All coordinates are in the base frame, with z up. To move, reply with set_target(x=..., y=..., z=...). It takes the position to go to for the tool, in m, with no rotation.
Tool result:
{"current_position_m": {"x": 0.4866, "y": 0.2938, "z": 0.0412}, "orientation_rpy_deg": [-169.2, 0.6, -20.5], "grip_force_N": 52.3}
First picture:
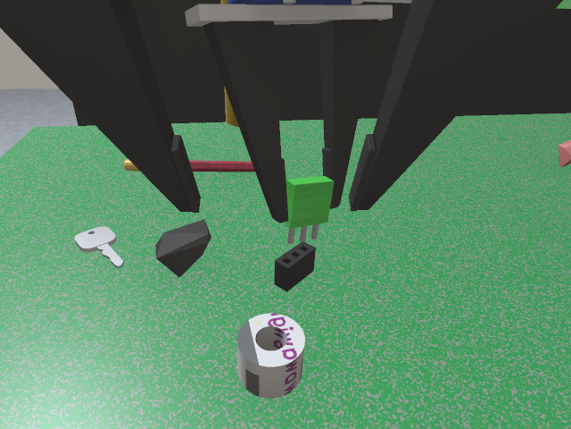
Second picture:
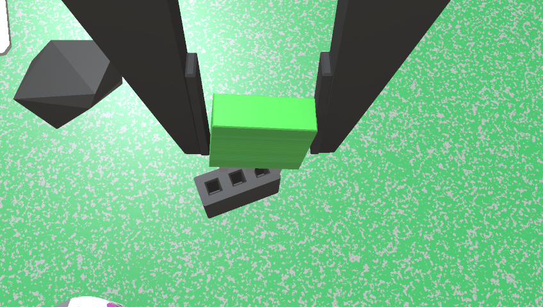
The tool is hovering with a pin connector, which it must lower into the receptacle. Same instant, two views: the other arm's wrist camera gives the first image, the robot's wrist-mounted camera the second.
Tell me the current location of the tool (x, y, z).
{"x": 0.4866, "y": 0.2938, "z": 0.0412}

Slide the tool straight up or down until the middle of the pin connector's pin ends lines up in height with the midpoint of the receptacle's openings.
set_target(x=0.4866, y=0.2938, z=0.0335)

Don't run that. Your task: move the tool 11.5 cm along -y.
set_target(x=0.4866, y=0.1788, z=0.0412)
